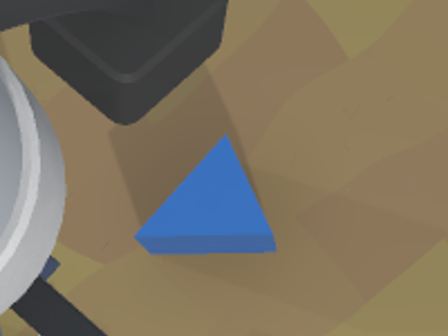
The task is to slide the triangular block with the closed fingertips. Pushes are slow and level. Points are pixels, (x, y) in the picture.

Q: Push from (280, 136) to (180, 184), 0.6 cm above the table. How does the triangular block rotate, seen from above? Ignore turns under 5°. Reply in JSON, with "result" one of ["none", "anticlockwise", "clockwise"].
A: {"result": "anticlockwise"}
